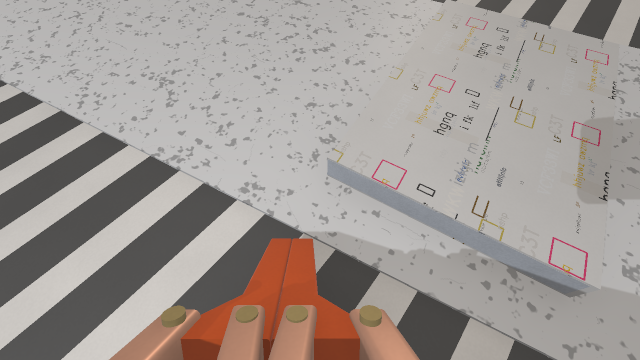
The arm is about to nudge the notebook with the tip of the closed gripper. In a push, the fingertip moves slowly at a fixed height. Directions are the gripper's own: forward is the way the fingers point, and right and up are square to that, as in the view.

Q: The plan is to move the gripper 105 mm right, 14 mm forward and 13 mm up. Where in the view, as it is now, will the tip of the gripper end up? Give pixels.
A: (564, 202)

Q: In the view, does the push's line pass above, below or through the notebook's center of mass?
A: Below it

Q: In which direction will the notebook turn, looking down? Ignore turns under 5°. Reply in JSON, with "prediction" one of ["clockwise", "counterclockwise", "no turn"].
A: {"prediction": "counterclockwise"}
